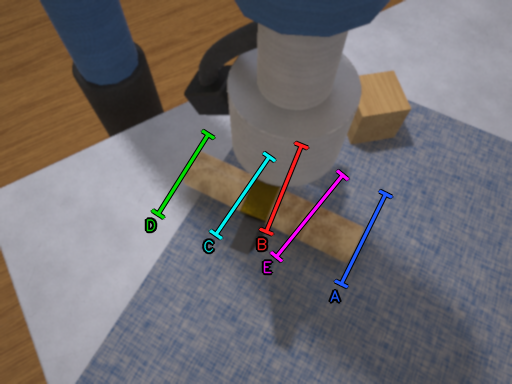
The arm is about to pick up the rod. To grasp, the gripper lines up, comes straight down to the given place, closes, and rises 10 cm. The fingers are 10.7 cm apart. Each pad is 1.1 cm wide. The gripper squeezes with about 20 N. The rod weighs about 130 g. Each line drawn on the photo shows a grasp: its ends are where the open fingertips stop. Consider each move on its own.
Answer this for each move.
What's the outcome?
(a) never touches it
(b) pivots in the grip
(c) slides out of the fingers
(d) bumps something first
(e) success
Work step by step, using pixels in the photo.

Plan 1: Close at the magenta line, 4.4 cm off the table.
Open fingertips: [276, 256] and [342, 175]
Way in: clear.
Between the pads: nothing. They close 0.4 cm short of it.
Answer: a

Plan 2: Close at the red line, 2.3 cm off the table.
Open fingertips: [266, 231] and [301, 145]
Way in: clear.
The fingers overlap it by 1.7 cm from their tips.
Width at the pads: 3.8 cm
Once gripped, the pads press on it about 10° from head-on.
Weight: about 130 g
Center of mass: [270, 204], 0.7 cm horizontally from the middle of where it's gripped
The pads can hold that.
Answer: e

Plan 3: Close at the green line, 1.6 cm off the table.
Open fingertips: [158, 214] and [208, 134]
Way in: clear.
Between the pads: nothing. They close 0.2 cm to the side of it.
Answer: a
